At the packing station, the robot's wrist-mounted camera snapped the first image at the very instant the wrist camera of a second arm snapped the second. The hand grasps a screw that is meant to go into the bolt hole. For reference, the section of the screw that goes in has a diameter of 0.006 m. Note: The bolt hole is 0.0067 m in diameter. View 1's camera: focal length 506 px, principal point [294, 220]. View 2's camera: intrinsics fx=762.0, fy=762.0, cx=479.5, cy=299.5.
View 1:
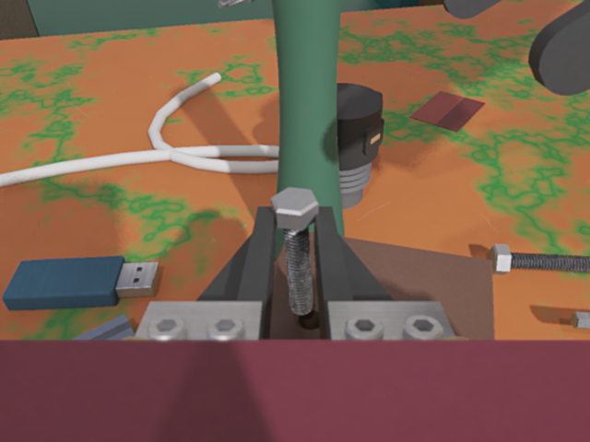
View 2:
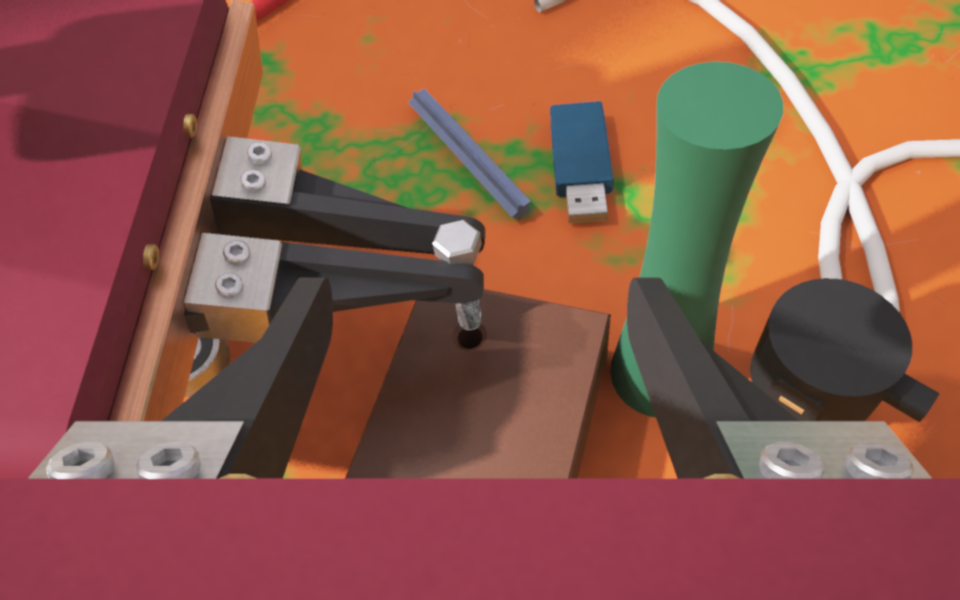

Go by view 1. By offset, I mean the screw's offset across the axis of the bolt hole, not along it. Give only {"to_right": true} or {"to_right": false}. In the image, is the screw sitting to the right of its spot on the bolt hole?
{"to_right": false}
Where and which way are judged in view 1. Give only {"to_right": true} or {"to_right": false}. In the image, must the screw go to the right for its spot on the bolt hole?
{"to_right": true}
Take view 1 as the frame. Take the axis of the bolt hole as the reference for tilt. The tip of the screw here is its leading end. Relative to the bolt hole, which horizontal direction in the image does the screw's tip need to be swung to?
Left
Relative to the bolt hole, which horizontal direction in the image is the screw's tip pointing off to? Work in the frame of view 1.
Right
